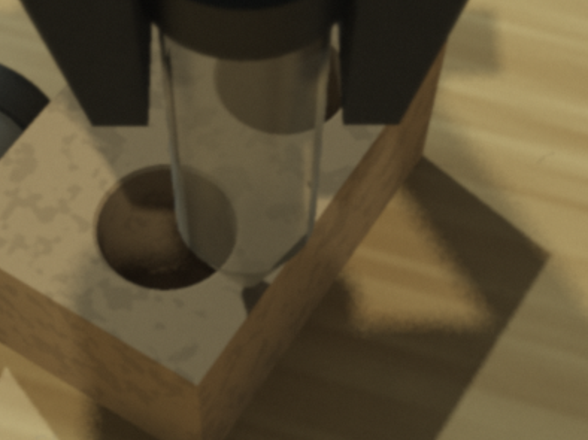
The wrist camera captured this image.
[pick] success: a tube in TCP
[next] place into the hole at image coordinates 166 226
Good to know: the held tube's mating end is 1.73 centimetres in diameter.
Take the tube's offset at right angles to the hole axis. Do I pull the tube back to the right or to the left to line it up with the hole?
left
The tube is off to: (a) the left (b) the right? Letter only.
b
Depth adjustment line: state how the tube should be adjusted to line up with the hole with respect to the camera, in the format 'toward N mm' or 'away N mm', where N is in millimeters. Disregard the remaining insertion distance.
away 9.5 mm
